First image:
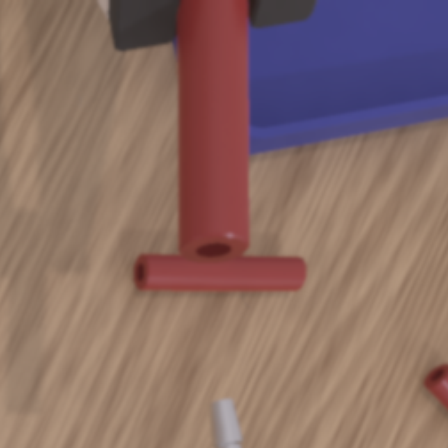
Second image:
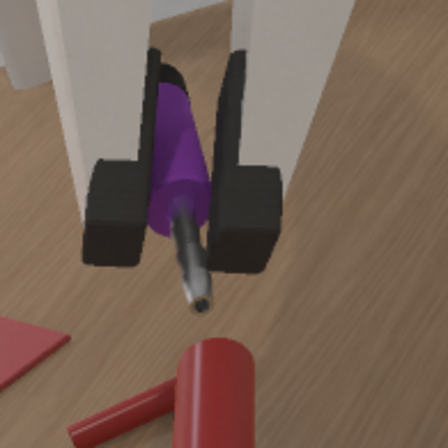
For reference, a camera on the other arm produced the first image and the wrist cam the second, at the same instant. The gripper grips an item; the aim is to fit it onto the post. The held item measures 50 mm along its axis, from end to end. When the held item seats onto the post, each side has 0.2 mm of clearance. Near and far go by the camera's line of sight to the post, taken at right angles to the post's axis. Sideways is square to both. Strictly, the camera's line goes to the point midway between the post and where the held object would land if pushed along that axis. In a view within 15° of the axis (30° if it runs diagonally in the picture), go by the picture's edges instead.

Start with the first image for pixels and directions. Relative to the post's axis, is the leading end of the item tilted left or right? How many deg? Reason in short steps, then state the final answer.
Leading end at [213, 250]
30 mm back along its center line: [212, 41]
If it were straight, that would be at [178, 43]
The difference has a component of 34.5 px right
At about 7.47 px/mm, that's 34.5 / 7.47 = 4.6 mm
Its back end leans asin(4.6 / 30) = 9° that way, so its leading end points left
So: 9° left
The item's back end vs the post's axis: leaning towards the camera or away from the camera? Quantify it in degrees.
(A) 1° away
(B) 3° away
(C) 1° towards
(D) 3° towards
B
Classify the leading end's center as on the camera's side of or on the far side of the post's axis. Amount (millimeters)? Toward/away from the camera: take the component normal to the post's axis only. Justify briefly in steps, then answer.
The first image: leading end at [213, 250], post at [220, 402]
The second image: leading end at [215, 366], post at [202, 305]
Let g be the gap along the axis, d the offset away from the first image's camera, and s the offset to the right in the first image
s ≈ 2.6 mm
In the first image it looks 20.6 mm out along the axis: 0.98 g - 0.18 d = 20.6
In the second image it looks 7.9 mm out along the axis: 0.6 g + 0.7 d - 0.38 s = 7.9
Solving: g = 20.2 mm, d = -4.6 mm
So: 4.6 mm to the camera's side
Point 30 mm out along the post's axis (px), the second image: [234, 446]
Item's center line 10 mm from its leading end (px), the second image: [214, 418]
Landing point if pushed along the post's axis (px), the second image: [195, 276]
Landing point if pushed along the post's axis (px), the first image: [237, 392]
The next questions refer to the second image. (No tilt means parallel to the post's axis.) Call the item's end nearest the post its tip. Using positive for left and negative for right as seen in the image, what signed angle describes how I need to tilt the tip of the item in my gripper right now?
9°
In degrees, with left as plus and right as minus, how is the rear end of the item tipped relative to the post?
+9°
